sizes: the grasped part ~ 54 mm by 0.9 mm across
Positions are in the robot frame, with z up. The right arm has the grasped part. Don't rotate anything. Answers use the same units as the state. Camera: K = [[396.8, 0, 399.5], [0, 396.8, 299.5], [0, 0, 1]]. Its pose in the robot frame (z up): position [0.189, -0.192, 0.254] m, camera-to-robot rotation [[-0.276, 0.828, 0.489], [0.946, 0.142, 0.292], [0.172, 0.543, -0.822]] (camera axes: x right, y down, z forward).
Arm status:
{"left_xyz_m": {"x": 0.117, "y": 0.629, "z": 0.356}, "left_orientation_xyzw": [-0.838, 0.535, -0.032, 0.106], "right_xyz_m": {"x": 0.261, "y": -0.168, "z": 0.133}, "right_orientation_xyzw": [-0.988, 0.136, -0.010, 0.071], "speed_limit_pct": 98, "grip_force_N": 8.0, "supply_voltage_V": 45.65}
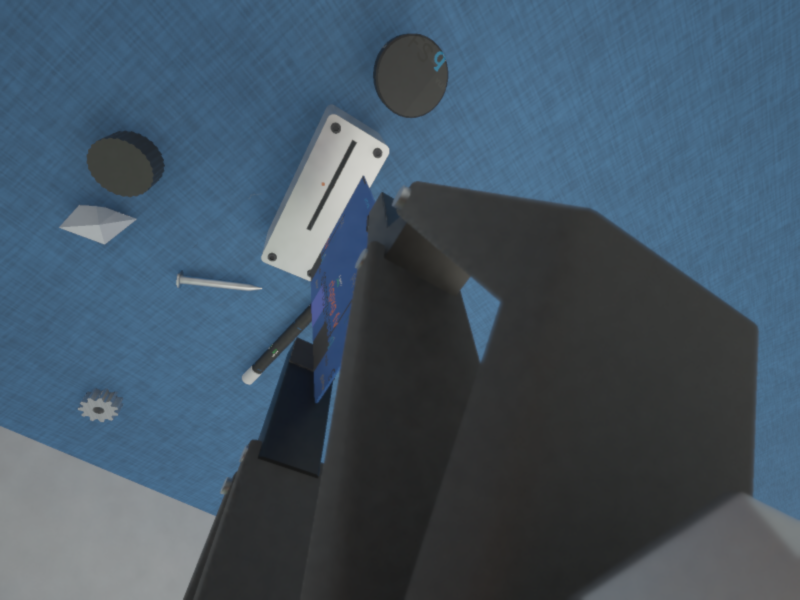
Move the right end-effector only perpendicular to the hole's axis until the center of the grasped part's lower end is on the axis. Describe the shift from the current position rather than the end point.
{"x": -0.005, "y": -0.002, "z": 0.000}

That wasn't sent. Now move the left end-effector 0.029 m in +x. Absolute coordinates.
{"x": 0.146, "y": 0.629, "z": 0.356}
